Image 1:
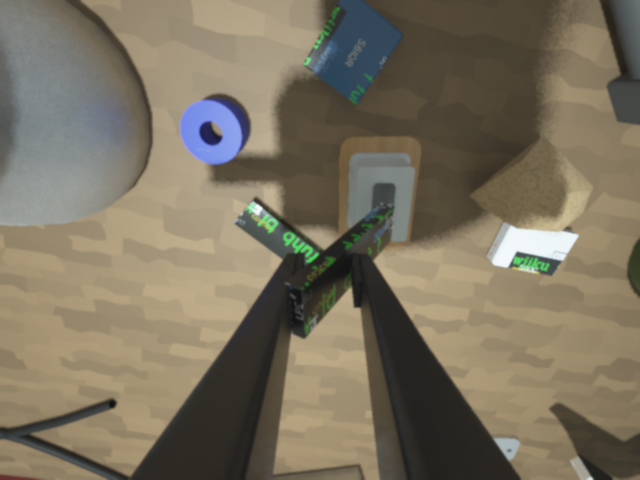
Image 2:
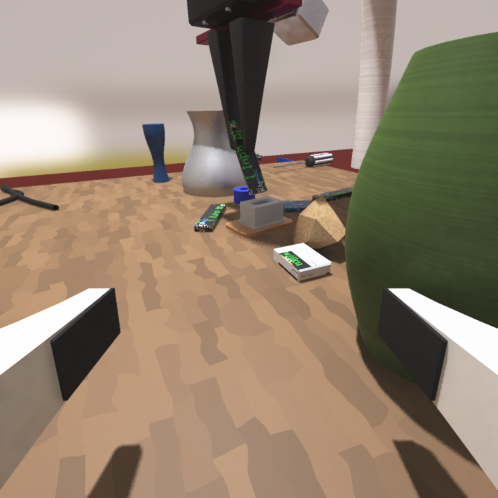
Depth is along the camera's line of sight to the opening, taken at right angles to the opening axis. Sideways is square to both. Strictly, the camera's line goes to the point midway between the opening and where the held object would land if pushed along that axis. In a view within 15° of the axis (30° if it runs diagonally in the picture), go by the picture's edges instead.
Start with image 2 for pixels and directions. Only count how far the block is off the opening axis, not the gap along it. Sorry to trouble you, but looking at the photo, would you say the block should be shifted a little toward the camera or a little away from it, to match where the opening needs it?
away

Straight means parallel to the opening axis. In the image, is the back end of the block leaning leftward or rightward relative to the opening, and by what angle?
Leftward, 18°

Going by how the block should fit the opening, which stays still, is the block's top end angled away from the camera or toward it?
The top end is angled 24 degrees away from the camera.

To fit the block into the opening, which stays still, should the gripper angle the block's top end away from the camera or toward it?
Angle the top end 24 degrees toward the camera.

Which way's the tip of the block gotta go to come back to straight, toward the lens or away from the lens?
Away

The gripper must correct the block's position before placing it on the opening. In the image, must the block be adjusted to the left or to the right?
To the right
